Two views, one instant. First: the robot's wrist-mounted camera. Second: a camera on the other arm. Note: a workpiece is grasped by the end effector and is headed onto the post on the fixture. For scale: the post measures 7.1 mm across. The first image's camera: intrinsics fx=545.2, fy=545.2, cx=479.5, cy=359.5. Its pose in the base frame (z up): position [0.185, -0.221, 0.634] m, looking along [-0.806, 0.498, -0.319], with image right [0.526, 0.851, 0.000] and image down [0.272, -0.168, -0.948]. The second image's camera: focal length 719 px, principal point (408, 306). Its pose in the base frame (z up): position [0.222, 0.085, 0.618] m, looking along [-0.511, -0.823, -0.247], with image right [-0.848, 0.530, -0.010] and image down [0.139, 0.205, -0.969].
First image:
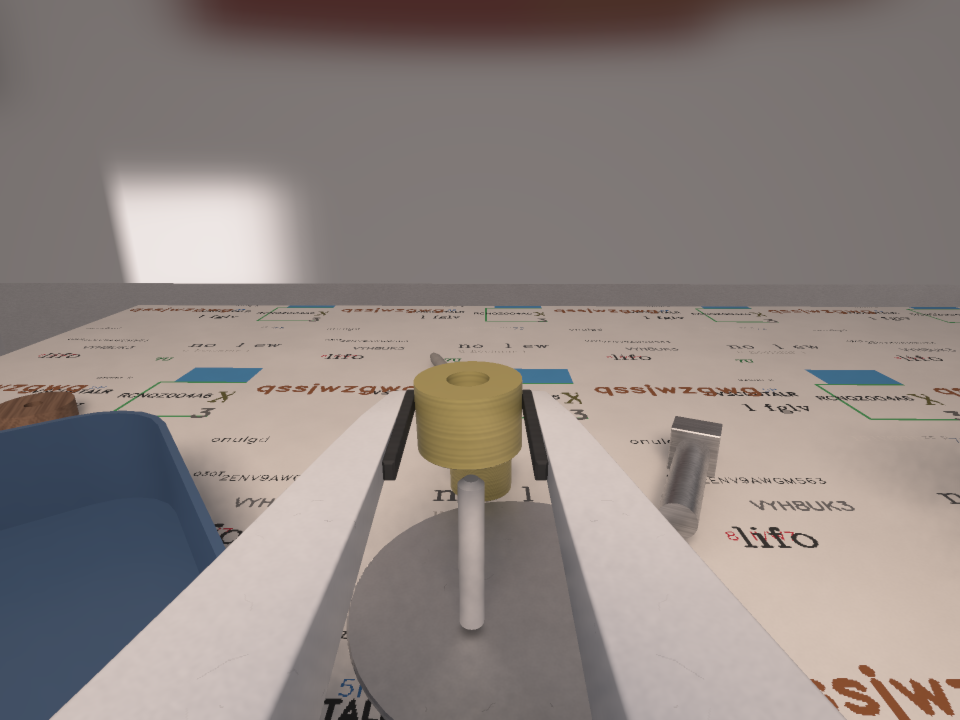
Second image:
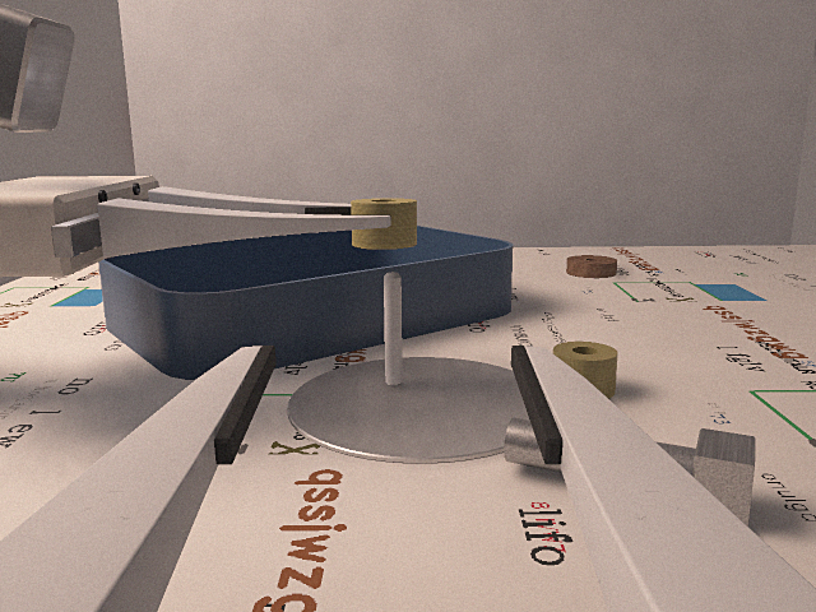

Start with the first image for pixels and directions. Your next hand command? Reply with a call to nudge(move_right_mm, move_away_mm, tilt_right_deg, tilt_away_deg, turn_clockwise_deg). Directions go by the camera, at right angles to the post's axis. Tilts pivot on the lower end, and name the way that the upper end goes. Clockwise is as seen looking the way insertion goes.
nudge(0.2, 2.9, 1, 0, 0)
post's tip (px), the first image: (471, 478)
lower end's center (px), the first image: (470, 444)
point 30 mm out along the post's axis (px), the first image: (470, 369)
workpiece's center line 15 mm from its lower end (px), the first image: (468, 387)
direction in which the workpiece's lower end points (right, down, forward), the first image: [0.02, 0.95, 0.32]
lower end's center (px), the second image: (384, 244)
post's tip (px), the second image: (392, 272)
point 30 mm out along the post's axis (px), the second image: (391, 197)
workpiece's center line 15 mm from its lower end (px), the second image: (383, 206)
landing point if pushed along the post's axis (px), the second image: (385, 272)
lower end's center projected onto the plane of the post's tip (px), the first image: (470, 484)
